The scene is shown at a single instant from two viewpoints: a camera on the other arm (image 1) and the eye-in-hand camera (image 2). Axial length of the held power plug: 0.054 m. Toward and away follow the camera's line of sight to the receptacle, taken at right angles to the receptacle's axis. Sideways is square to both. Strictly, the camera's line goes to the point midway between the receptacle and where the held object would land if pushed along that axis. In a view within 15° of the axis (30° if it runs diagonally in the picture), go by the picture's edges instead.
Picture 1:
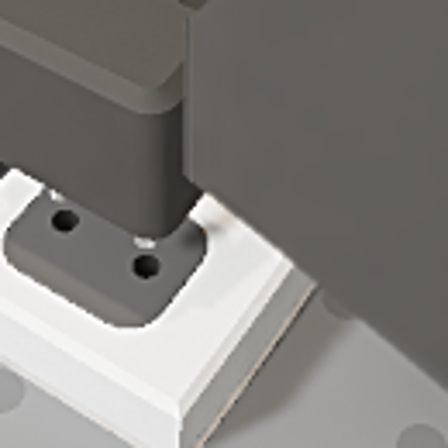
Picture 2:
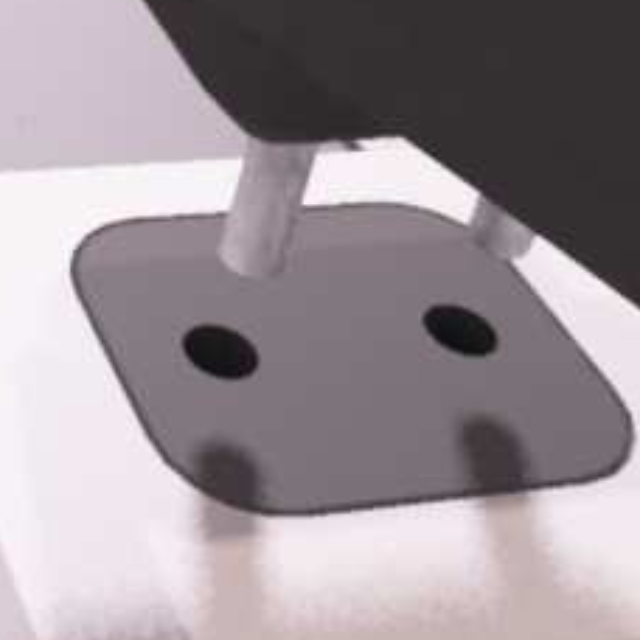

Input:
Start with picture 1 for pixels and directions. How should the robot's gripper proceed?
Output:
It's lined up and straight, so slide it straight in.
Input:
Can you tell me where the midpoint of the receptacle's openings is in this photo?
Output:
(104, 243)
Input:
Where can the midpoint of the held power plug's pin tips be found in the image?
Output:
(103, 216)
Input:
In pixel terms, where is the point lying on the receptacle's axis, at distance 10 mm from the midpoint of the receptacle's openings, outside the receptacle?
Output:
(102, 212)
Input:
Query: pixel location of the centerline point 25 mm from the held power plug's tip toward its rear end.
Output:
(97, 131)
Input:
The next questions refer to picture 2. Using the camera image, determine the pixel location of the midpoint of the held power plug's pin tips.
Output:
(375, 252)
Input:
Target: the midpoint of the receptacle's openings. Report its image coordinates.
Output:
(342, 340)
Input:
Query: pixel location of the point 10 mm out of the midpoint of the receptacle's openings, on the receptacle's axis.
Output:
(378, 230)
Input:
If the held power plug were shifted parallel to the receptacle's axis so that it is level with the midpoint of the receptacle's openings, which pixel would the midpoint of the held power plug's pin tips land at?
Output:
(345, 343)
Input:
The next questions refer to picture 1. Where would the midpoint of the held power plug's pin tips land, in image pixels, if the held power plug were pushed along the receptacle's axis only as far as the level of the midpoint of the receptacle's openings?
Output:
(105, 242)
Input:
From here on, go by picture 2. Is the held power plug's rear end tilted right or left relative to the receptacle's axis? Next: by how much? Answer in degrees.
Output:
0 degrees
